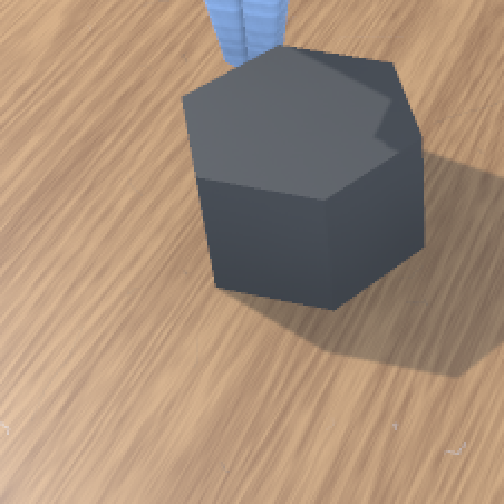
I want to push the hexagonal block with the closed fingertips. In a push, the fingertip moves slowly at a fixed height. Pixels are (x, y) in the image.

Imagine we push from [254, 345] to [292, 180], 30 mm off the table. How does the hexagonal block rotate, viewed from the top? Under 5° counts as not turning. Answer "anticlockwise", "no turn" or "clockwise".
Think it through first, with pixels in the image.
In the image, it goes mostly up.
The center of mass is at [305, 173]. Projected to the push's height, it's at [301, 134].
The push's line passes through the center of mass.
Pushing up, through the center of mass, slides it with almost no turn.
Answer: no turn
